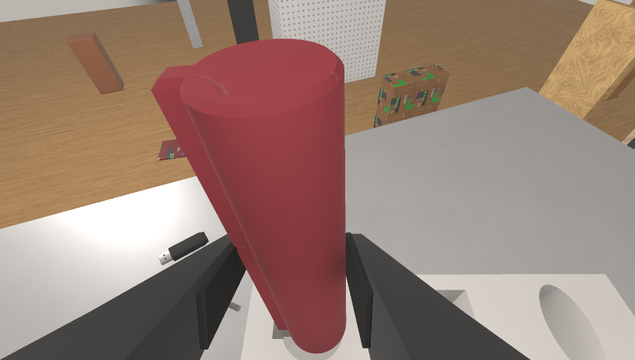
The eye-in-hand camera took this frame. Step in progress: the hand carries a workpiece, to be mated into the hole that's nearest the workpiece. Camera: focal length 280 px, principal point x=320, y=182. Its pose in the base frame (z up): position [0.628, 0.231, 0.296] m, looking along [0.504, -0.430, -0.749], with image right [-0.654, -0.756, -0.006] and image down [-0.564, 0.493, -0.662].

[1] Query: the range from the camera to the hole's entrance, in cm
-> 15.4 cm

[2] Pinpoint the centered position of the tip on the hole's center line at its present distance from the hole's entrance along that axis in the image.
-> x=312, y=321

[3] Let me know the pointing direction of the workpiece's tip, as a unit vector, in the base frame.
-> [-0.08, -0.01, -1.00]

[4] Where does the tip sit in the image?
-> x=317, y=321

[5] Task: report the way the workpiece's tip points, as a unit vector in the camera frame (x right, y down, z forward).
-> [0.07, 0.70, 0.71]

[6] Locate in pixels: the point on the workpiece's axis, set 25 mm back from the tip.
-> x=312, y=299

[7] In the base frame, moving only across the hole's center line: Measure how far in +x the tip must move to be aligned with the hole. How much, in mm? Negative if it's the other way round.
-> 2

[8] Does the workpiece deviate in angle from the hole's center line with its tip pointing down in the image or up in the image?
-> Down

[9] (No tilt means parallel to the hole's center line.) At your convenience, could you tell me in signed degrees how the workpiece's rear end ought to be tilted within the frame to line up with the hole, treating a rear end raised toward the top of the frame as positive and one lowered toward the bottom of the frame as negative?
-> -3°

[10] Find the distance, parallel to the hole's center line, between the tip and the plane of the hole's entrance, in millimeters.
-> Hard to tell when looking along the axis: probably 7 to 24 mm. A look from the side would settle it.

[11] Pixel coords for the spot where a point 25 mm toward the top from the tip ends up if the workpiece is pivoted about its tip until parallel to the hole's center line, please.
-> x=316, y=303

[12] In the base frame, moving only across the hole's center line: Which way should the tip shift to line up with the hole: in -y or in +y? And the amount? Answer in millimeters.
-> +y, 2 mm

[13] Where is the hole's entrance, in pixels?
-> x=312, y=327

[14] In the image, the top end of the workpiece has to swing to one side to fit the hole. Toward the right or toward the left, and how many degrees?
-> Toward the right, 3°

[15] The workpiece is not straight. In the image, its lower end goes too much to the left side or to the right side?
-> right

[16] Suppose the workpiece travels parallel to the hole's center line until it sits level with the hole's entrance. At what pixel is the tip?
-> x=317, y=327

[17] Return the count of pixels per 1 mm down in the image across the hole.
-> 2.2
